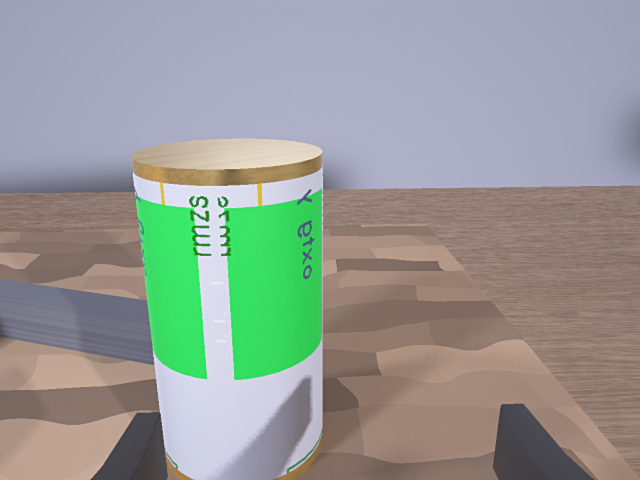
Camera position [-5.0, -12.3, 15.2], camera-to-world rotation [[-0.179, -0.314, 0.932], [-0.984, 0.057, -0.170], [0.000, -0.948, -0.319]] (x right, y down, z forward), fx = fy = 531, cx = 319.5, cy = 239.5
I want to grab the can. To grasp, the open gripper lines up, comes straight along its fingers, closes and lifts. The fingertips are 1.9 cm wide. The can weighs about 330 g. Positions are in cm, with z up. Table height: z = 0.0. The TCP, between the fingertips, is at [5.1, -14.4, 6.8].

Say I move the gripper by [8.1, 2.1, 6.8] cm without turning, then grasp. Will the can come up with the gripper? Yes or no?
No

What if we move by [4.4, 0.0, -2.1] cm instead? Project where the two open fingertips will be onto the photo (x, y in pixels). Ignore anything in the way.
[183, 408] and [424, 402]

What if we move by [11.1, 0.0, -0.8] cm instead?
[190, 287] and [370, 284]

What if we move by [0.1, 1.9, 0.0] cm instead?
[77, 454] and [418, 445]

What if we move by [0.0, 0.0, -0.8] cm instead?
[167, 474] and [492, 465]

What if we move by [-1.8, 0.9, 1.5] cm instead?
[98, 452] and [506, 441]

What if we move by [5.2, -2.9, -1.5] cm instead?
[270, 369] and [495, 364]

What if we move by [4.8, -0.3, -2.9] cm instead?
[196, 418] and [427, 412]
